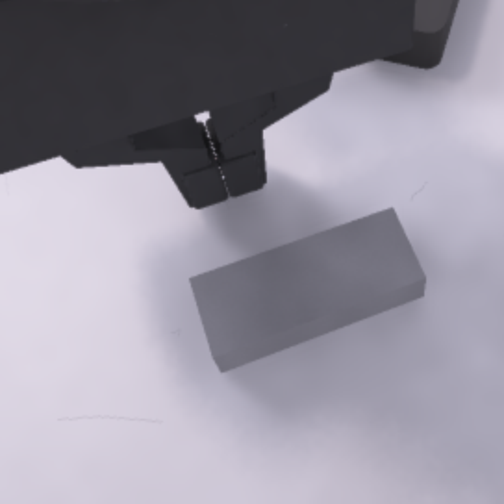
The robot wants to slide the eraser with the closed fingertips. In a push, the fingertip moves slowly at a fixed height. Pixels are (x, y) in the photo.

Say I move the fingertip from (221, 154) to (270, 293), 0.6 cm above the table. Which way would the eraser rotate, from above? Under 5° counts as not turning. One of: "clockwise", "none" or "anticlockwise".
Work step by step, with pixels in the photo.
In the photo, it goes mostly down.
The center of mass is at (309, 287).
The push's line passes left of the center of mass.
Pushing down, left of the center of mass, turns it counterclockwise.
Answer: anticlockwise
